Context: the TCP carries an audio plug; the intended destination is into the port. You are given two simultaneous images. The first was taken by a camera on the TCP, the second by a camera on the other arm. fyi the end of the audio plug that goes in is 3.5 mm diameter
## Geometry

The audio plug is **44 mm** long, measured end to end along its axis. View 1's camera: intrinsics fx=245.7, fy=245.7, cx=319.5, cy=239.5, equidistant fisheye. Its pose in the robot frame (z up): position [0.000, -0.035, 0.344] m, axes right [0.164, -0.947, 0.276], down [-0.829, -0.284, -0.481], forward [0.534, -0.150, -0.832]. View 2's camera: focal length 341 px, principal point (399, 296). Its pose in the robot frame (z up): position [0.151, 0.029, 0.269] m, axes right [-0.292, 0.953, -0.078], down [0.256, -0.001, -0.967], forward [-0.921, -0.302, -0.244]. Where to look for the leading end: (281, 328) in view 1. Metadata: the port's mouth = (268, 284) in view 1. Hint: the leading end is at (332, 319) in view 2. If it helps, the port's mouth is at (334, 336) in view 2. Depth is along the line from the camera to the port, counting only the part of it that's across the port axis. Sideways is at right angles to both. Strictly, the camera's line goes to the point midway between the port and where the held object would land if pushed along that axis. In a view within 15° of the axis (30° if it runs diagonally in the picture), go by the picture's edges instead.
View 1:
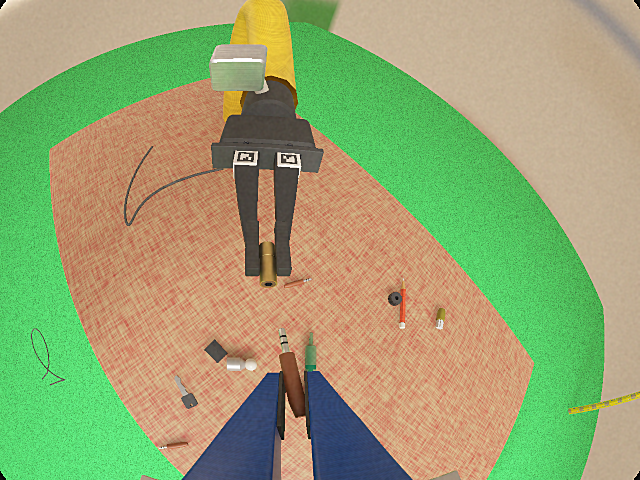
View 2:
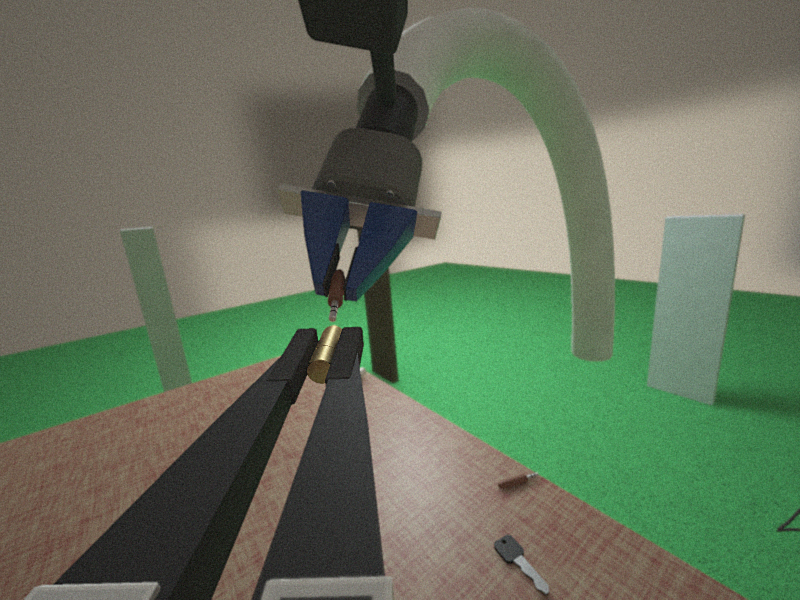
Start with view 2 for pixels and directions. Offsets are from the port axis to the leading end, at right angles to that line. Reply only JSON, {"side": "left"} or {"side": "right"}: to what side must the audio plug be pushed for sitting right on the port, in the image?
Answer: {"side": "right"}
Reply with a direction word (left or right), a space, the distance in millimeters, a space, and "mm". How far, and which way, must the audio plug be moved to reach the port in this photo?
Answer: right 3.1 mm
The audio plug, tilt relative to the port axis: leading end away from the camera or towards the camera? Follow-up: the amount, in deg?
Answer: away, 9 degrees
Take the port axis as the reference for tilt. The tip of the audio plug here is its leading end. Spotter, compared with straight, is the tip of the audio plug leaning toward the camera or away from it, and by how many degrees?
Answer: Away from the camera, 9°
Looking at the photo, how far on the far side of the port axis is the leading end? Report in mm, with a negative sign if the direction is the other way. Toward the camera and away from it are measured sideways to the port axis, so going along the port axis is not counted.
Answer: 5.5
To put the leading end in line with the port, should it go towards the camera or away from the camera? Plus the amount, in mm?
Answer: towards, 5.5 mm
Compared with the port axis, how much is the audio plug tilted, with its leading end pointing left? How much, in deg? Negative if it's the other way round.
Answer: -8
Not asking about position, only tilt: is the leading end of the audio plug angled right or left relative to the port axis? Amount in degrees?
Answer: right, 8 degrees
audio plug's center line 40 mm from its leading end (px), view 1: (299, 408)
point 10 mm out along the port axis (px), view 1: (269, 302)
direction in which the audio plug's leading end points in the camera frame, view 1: [-0.25, -0.67, 0.70]
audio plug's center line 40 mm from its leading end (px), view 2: (339, 276)
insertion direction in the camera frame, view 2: [0.00, 0.37, -0.93]
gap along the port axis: 22.9 mm
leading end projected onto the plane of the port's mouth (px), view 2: (321, 345)
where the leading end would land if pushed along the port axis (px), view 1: (278, 287)
